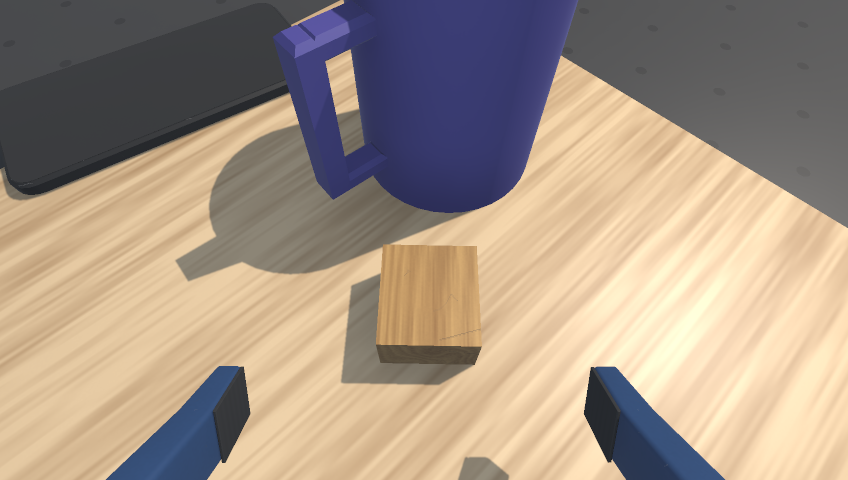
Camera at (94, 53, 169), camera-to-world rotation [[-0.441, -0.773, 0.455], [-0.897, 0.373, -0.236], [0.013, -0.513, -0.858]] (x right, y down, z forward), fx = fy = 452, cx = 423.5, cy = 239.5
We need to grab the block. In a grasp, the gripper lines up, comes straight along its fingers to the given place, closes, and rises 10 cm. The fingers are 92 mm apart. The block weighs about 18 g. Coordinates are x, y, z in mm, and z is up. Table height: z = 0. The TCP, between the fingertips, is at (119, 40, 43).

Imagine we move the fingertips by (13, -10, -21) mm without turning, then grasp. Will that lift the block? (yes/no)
no

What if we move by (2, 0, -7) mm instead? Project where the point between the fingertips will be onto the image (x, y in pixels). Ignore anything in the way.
(414, 389)

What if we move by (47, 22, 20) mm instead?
(266, 248)
